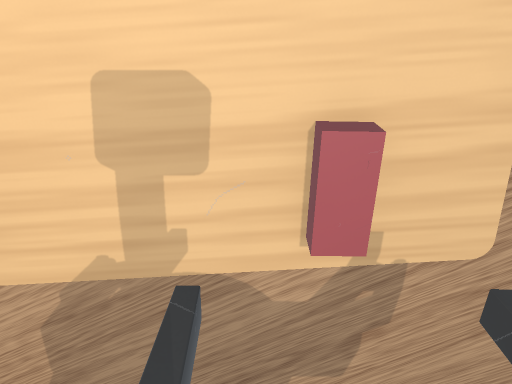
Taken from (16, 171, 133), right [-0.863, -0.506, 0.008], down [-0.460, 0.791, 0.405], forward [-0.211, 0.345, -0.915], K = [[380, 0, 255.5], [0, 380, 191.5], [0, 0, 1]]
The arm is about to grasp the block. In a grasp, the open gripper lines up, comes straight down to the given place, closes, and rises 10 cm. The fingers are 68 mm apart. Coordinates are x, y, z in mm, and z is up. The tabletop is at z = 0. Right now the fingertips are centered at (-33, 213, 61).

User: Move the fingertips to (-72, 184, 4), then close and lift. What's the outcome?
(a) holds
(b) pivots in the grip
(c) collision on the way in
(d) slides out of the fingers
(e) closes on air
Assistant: c

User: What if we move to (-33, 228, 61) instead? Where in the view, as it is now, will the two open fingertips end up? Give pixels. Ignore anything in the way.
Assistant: (173, 344) and (442, 346)

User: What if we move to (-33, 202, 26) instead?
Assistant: (230, 204) and (445, 207)

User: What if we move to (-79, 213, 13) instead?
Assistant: (325, 266) and (502, 268)
